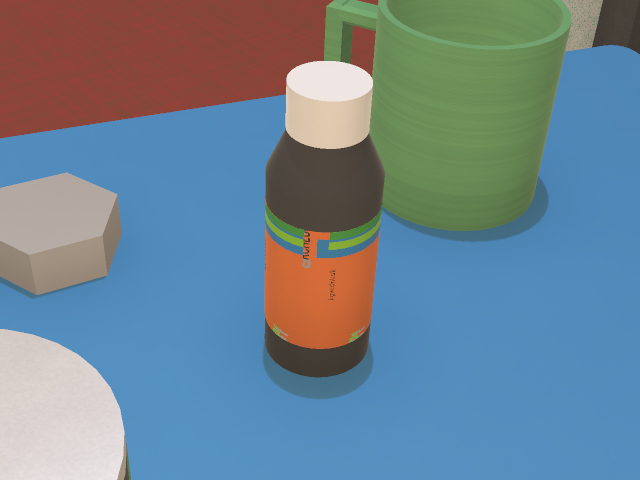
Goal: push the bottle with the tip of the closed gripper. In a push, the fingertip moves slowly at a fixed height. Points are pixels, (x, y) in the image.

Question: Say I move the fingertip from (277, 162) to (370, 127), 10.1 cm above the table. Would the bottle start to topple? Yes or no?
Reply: Yes
